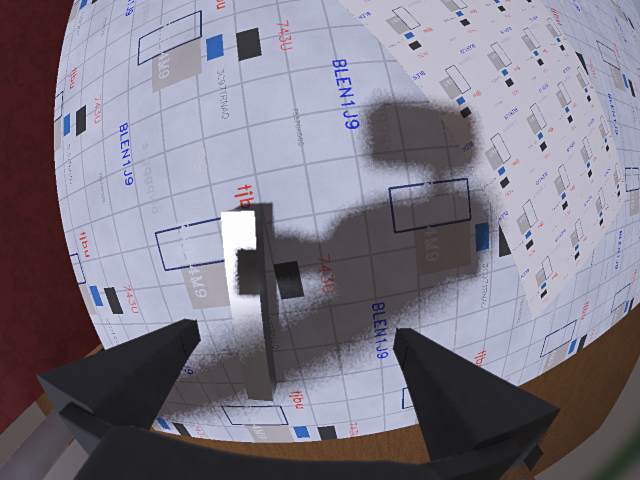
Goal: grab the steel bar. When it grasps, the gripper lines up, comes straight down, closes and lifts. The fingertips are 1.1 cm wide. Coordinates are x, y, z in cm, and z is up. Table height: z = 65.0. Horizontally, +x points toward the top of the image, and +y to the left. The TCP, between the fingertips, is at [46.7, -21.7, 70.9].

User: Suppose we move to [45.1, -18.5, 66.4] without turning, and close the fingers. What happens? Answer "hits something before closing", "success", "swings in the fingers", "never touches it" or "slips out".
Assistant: success

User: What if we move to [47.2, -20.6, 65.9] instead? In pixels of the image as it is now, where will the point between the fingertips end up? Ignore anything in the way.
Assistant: [282, 284]

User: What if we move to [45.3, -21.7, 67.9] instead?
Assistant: [299, 330]

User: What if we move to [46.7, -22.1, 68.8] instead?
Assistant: [304, 316]

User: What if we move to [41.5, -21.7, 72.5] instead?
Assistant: [296, 438]
